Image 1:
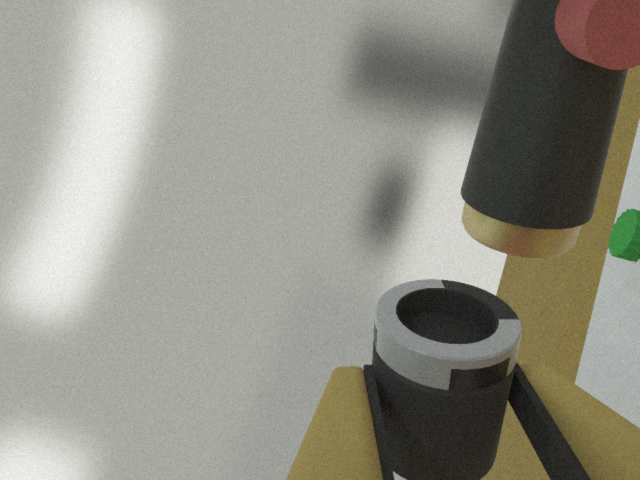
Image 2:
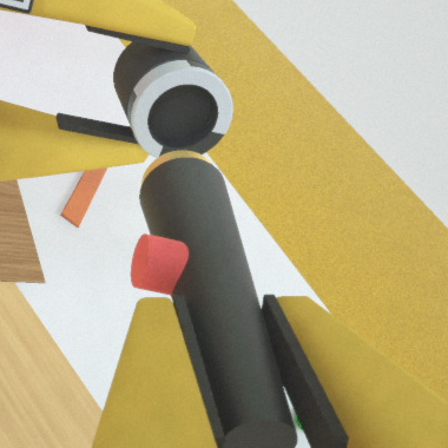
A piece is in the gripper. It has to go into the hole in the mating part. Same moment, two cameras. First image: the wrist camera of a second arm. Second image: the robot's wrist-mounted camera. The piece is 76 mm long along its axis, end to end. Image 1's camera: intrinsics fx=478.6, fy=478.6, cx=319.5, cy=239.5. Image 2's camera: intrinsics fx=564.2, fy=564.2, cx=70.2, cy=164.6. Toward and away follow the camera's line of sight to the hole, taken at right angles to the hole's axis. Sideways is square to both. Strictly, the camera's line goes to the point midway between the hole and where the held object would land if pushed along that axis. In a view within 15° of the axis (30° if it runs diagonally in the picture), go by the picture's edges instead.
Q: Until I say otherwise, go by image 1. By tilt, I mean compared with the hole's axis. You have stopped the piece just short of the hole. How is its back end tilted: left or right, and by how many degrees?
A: Right, 3°
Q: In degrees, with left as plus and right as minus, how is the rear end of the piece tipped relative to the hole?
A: -3°
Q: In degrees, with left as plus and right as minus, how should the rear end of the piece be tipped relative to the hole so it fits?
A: +3°
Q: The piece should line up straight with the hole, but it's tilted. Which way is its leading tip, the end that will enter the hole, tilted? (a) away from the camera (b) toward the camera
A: a
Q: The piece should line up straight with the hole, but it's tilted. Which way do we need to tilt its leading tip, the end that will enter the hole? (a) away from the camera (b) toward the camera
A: b
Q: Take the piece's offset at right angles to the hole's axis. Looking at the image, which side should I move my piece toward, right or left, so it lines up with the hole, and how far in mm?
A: Left, 10.6 mm
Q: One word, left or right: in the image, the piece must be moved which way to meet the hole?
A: left
